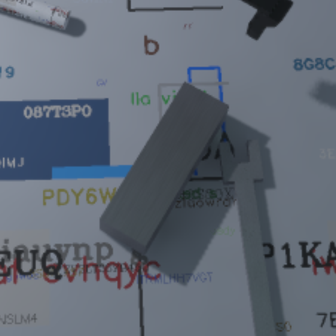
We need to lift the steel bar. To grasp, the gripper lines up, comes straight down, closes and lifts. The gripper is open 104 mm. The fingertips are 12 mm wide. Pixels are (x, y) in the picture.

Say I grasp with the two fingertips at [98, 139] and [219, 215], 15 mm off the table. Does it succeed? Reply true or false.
true
